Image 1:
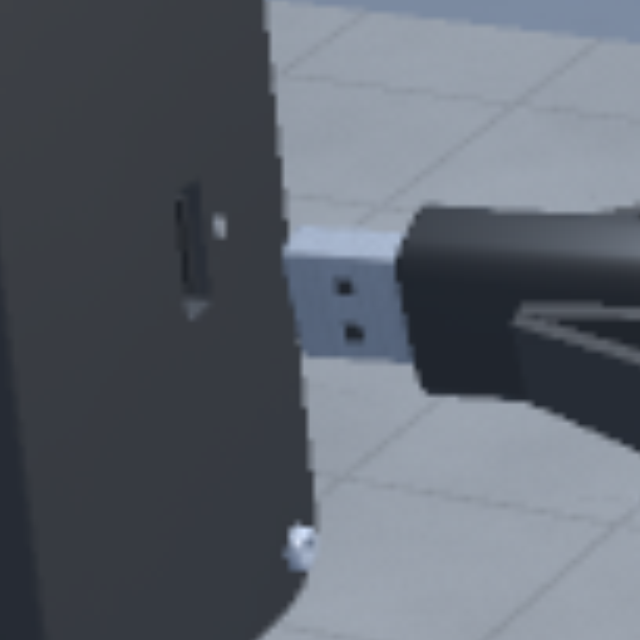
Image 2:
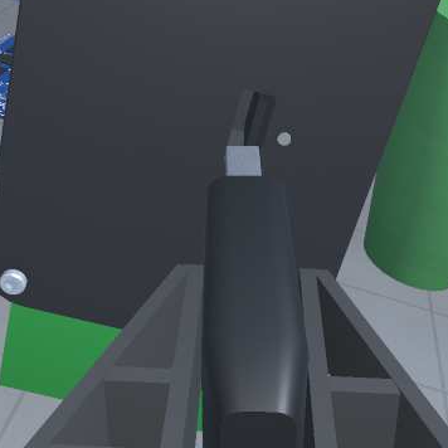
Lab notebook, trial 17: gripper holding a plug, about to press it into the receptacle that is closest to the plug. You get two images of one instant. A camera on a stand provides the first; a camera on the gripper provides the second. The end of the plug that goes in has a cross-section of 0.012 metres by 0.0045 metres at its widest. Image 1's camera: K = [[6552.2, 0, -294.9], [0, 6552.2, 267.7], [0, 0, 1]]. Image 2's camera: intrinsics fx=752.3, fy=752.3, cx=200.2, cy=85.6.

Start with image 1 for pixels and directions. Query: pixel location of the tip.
(298, 290)
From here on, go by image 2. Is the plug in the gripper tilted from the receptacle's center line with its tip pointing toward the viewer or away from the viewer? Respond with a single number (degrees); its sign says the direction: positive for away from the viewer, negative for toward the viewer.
-1
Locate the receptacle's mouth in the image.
(249, 130)
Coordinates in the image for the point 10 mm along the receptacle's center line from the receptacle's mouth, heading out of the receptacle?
(248, 162)
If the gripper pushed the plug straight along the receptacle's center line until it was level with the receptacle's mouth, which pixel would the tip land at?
(243, 147)
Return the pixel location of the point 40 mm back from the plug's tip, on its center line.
(254, 413)
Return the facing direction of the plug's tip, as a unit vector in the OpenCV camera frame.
[0.02, -0.41, 0.91]
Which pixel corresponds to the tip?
(241, 182)
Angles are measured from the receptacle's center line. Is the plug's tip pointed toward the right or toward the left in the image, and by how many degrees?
Toward the left, 3°
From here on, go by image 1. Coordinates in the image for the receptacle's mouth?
(193, 249)
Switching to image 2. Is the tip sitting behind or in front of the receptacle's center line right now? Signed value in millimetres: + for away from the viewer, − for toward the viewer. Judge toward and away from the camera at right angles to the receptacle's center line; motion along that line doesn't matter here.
3.0
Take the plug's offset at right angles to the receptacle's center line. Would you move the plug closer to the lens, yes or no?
Yes
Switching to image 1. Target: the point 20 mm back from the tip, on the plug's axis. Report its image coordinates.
(505, 305)
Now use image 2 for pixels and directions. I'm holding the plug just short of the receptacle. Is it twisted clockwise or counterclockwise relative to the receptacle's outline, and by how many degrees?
Counterclockwise, 14 degrees.
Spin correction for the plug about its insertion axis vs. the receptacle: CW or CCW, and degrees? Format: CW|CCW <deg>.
CW 14
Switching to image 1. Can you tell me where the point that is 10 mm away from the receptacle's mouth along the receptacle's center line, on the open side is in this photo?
(291, 258)
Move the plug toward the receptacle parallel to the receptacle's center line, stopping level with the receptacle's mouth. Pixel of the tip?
(195, 281)
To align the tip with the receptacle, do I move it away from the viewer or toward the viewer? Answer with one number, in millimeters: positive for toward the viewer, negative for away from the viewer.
1.2
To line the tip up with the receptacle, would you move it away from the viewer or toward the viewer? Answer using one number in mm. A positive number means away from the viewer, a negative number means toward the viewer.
-1.2
